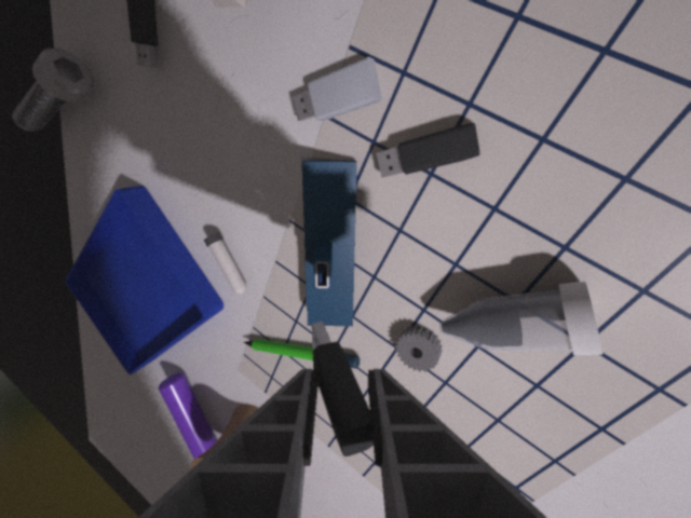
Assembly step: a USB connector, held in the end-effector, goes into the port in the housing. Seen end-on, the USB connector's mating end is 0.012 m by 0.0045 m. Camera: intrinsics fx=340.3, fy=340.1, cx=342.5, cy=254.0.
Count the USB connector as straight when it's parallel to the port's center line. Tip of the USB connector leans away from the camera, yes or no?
No

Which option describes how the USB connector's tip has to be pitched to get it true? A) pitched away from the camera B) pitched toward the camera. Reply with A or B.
A

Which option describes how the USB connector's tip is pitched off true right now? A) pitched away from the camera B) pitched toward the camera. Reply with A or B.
B

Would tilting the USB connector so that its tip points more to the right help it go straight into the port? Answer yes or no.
yes

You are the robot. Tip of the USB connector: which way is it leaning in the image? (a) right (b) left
b

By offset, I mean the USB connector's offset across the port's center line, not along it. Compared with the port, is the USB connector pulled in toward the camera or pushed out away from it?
Pushed out

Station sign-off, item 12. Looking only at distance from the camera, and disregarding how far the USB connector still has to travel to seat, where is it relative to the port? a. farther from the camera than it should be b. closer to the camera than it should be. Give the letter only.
a

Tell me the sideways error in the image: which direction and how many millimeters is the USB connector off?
Right, 1 mm
